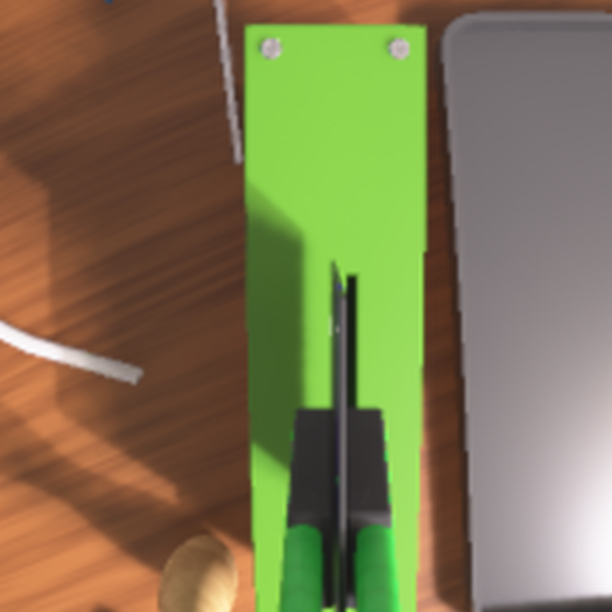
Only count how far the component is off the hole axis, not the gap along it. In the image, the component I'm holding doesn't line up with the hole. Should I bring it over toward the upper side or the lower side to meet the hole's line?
lower
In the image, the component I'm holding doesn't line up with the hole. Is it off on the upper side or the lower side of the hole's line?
upper
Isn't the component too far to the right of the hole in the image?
No
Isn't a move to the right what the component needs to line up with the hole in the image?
Yes
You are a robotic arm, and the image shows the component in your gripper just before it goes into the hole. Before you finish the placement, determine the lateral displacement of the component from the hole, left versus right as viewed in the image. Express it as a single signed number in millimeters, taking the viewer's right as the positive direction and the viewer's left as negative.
-4.0 mm
